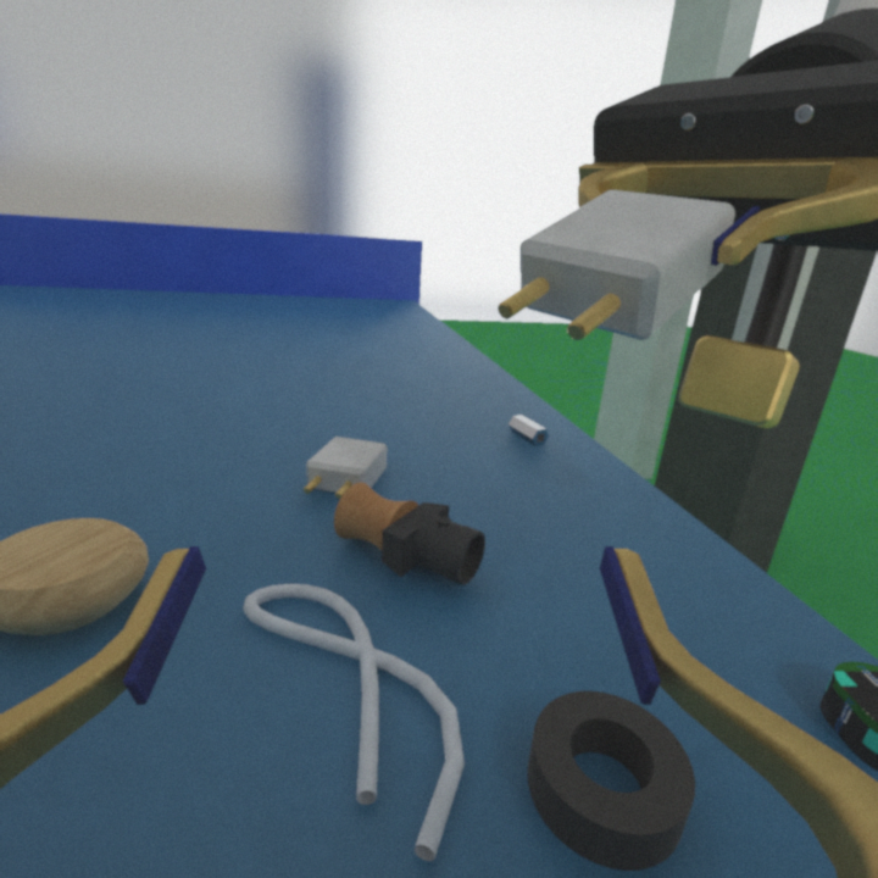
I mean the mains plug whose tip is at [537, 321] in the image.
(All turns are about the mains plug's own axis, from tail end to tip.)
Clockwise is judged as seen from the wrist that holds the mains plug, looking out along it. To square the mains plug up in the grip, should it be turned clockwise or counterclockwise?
Clockwise

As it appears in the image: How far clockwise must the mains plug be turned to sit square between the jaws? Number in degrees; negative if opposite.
-5

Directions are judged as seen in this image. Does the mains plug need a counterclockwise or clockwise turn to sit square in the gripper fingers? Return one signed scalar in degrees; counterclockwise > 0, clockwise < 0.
5

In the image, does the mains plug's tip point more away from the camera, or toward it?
Toward

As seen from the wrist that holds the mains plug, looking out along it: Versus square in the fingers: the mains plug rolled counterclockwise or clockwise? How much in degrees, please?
Counterclockwise, 5 deg
